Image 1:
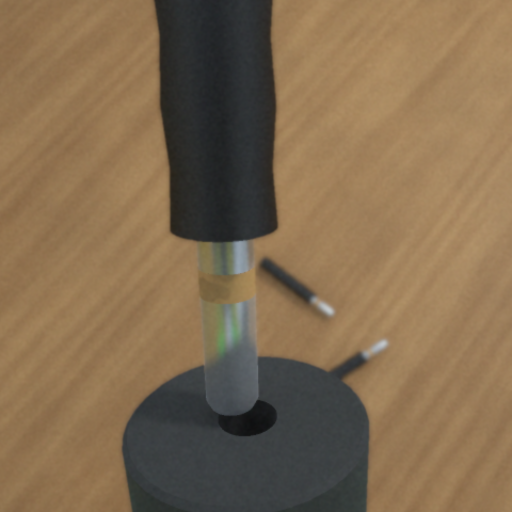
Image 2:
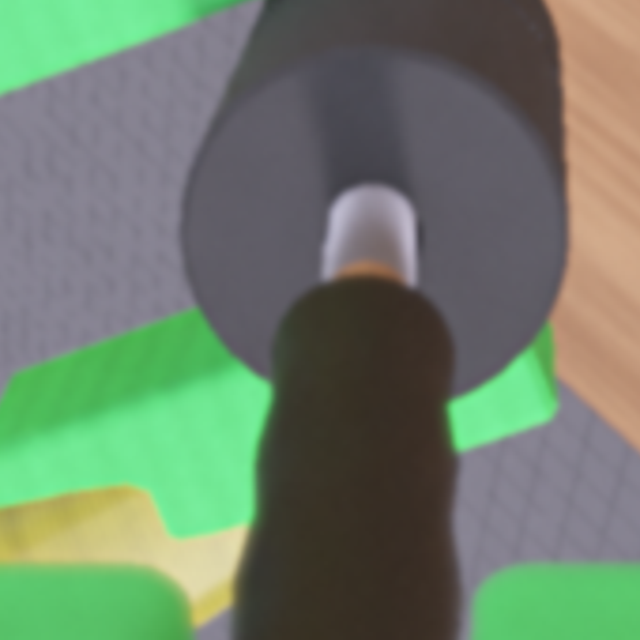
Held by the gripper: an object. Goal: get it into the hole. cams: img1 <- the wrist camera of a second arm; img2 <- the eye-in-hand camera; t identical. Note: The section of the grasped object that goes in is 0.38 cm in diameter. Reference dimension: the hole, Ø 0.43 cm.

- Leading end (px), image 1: (232, 403)
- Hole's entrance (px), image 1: (247, 416)
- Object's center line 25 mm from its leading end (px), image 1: (215, 30)
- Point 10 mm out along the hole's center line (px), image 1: (240, 291)
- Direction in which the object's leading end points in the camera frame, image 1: [0.00, 0.94, 0.33]
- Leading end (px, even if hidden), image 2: (372, 221)
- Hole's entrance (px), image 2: (373, 237)
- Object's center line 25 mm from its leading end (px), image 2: (351, 533)
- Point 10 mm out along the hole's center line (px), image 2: (354, 340)
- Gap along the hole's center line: 0.9 mm
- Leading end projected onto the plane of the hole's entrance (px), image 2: (373, 212)
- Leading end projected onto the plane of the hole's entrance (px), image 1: (233, 413)

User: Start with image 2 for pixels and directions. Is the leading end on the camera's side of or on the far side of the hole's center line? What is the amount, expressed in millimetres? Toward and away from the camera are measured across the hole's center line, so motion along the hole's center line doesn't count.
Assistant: Camera's side, 1.1 mm

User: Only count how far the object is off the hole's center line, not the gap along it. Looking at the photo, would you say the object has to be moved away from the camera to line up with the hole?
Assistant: Yes

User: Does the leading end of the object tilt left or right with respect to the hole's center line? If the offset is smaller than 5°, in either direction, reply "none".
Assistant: none

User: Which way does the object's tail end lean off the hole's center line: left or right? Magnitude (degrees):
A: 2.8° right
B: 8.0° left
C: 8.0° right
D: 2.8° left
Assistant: A

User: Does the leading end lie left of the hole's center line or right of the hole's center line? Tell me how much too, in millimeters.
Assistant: Left, 0.2 mm

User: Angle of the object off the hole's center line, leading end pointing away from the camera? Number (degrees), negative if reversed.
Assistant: 0.8

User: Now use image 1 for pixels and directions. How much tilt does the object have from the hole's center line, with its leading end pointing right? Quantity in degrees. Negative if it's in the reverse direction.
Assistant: -1.3
